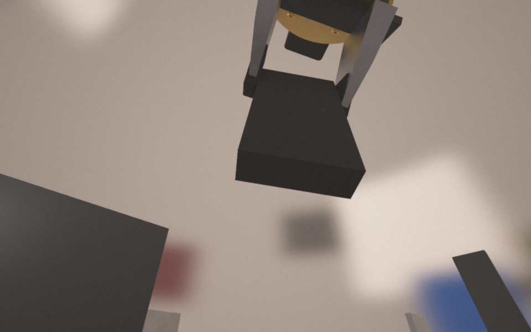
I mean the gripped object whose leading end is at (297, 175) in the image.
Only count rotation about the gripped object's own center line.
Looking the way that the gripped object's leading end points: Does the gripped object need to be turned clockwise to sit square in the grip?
no
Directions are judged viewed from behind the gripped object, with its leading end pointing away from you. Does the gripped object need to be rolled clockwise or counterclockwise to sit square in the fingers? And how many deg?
counterclockwise, 8°
